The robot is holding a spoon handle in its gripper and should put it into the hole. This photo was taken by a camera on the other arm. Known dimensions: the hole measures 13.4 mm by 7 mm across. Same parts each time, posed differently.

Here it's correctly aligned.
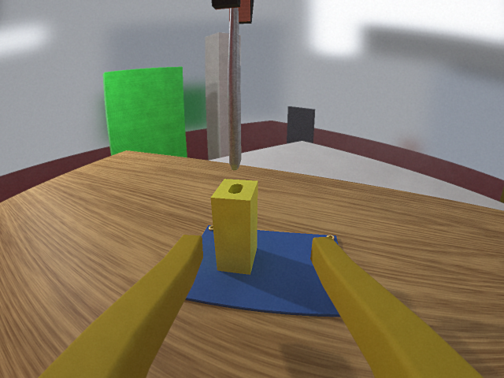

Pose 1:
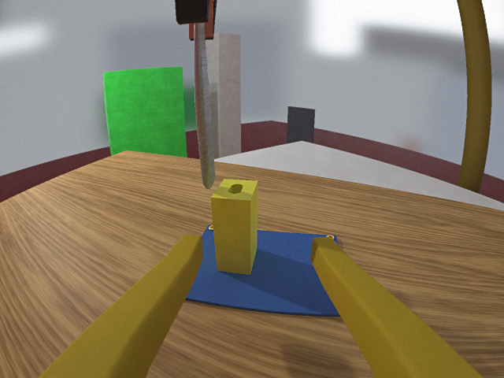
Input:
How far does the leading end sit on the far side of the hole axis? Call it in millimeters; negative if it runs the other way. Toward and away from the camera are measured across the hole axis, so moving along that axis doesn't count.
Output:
+4.0

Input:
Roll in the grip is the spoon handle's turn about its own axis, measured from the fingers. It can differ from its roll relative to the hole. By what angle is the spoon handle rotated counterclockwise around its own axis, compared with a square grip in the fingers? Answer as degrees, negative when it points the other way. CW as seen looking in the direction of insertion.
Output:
-17

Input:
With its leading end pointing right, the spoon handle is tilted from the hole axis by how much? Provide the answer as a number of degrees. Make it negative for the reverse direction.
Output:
+1

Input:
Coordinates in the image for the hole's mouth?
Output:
(235, 188)

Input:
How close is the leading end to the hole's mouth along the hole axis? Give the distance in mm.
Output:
0.9 mm

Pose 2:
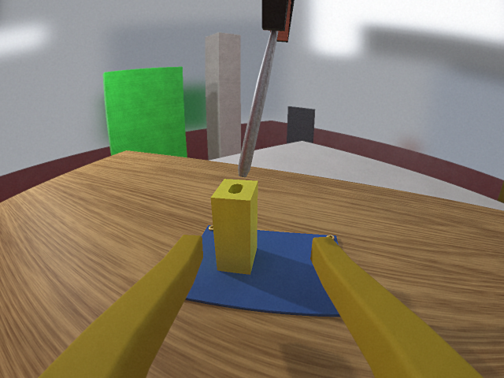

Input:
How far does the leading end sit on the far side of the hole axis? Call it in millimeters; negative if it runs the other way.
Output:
-11.7

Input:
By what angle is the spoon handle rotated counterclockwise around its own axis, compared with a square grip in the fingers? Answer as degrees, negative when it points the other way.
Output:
-2

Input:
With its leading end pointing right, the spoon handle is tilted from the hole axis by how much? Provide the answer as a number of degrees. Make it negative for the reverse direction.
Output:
-13

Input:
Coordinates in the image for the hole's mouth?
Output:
(235, 188)

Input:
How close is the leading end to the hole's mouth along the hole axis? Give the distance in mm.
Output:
11.3 mm

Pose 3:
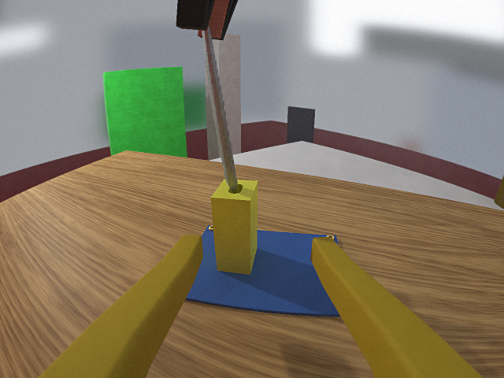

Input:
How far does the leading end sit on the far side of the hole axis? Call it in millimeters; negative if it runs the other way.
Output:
+0.3

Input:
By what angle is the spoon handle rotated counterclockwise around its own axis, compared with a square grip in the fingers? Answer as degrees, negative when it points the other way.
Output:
+29

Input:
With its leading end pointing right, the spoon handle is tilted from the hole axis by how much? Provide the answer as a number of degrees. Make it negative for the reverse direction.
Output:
+8

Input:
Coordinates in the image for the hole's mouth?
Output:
(235, 188)

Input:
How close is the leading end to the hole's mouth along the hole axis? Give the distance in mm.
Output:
0.5 mm

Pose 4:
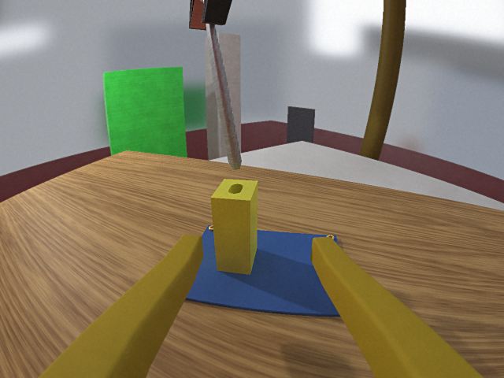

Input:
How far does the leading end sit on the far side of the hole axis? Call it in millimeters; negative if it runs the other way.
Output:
-0.1

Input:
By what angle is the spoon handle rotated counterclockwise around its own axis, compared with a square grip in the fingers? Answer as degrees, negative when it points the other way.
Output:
+2

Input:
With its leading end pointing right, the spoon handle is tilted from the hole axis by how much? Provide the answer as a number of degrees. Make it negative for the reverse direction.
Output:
+9

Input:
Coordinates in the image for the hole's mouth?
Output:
(235, 188)

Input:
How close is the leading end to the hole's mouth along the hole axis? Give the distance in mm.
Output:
11.6 mm

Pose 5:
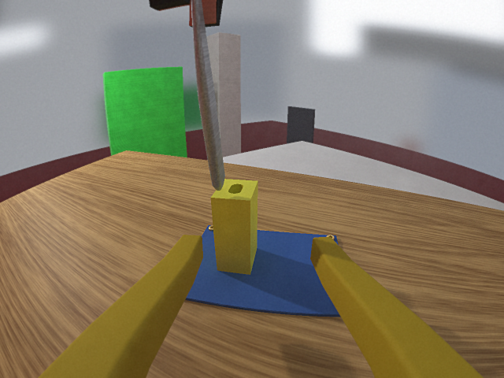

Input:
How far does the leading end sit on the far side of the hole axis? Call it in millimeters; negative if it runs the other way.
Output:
-6.8

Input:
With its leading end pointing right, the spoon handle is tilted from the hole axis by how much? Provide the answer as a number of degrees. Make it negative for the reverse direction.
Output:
+4

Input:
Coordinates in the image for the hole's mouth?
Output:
(235, 188)

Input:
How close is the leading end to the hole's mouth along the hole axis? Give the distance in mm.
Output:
4.4 mm

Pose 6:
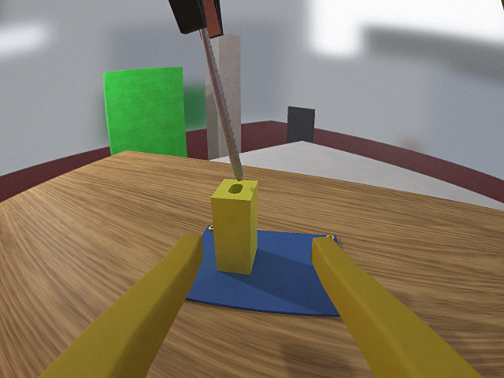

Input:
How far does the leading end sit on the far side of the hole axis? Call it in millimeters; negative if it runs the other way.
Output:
+2.3

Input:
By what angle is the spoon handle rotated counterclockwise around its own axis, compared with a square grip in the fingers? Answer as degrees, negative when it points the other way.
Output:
+22

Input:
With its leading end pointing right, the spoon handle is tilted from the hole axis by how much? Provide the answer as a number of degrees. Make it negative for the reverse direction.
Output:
+12

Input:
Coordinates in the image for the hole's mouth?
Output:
(235, 188)

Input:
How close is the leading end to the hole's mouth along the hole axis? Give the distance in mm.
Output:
4.7 mm

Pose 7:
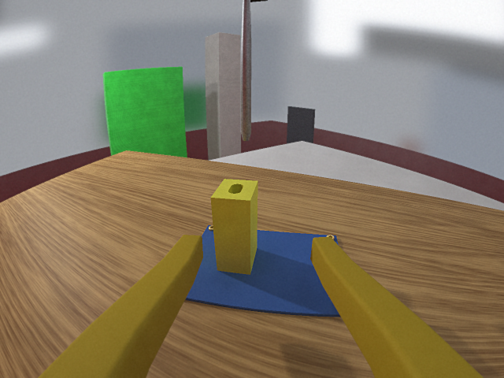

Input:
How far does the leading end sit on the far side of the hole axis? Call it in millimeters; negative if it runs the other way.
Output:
-0.7

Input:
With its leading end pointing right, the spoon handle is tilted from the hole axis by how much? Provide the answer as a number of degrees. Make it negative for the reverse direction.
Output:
0

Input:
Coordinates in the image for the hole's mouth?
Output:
(235, 188)

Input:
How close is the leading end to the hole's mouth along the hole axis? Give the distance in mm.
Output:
27.4 mm
